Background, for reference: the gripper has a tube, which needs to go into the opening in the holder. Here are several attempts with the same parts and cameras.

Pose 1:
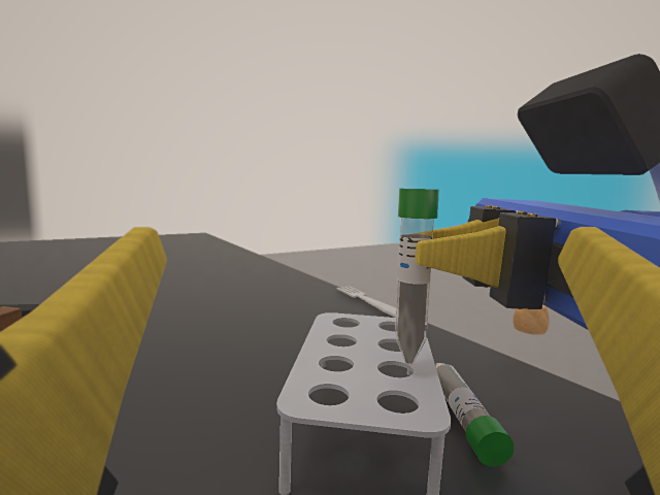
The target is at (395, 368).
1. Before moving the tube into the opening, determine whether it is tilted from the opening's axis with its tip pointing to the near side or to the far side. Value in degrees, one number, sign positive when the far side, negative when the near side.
-1
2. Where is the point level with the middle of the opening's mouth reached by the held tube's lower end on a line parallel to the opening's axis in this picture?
(408, 373)
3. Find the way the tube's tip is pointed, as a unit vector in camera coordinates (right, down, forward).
[-0.02, 0.99, 0.15]
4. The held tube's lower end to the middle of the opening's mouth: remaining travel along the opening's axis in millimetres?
5.1 mm

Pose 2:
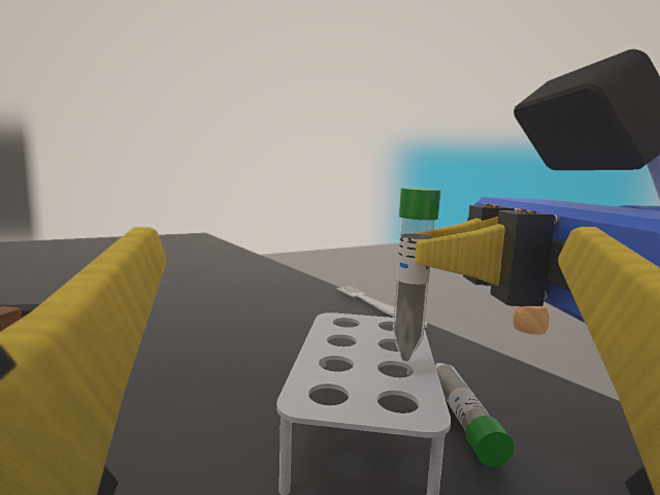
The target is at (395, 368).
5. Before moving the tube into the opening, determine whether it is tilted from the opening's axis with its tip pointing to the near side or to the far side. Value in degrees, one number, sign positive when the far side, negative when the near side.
2
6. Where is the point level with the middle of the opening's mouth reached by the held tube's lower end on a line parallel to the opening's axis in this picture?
(404, 369)
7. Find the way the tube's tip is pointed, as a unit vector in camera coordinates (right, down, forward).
[-0.04, 0.98, 0.20]
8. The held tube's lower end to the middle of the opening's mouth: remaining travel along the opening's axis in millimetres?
5.0 mm

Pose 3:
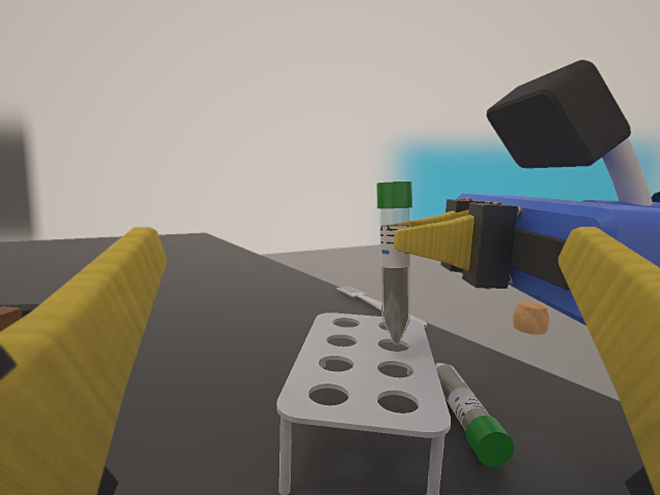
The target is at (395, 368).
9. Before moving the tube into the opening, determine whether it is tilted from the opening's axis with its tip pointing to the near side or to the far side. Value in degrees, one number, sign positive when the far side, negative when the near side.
-3
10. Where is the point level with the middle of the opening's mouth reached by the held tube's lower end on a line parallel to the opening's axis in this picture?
(395, 356)
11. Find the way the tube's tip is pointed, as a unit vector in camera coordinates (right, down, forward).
[0.03, 0.99, 0.11]
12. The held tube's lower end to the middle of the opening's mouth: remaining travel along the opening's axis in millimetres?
7.8 mm

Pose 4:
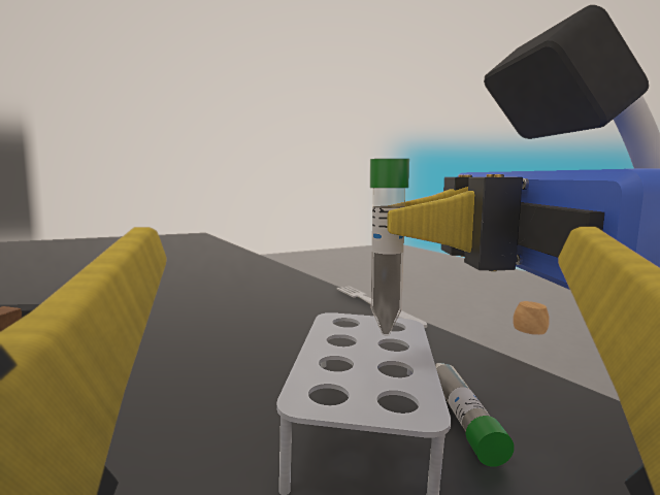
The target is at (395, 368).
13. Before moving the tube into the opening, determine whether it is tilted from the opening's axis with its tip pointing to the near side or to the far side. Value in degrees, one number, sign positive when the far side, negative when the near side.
1
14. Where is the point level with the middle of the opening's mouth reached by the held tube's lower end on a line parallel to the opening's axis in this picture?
(383, 368)
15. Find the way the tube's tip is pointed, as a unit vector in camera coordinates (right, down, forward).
[0.00, 0.98, 0.18]
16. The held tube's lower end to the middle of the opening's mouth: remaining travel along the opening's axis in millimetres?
18.6 mm

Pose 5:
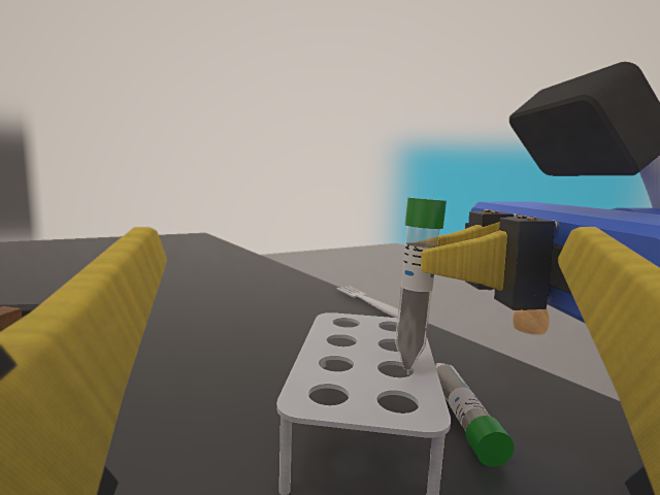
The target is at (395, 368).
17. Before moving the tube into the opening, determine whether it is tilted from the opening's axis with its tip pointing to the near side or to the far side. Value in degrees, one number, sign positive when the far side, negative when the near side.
-2
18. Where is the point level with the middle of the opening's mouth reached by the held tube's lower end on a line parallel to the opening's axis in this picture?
(407, 369)
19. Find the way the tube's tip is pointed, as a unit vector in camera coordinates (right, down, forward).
[-0.08, 0.99, 0.15]
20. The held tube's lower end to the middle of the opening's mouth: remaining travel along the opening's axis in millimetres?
0.2 mm

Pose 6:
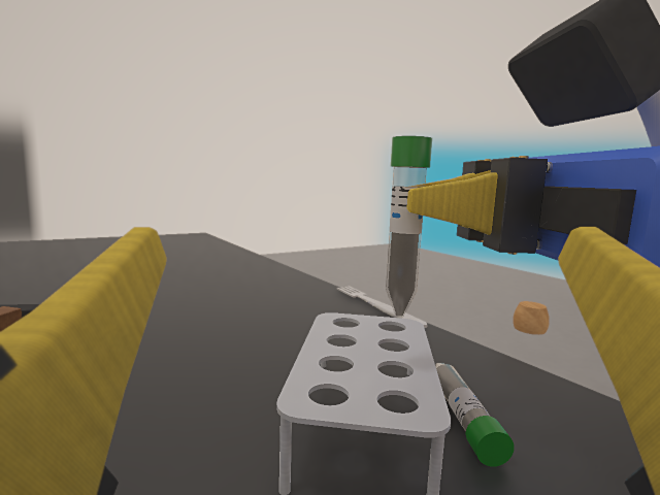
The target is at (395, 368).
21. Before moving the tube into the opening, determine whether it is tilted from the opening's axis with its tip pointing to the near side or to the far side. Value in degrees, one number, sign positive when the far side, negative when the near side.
0
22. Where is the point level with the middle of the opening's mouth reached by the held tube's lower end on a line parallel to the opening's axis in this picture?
(395, 368)
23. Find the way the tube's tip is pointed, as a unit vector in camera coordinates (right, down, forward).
[-0.04, 0.98, 0.17]
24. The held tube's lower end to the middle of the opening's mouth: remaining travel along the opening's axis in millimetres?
28.6 mm
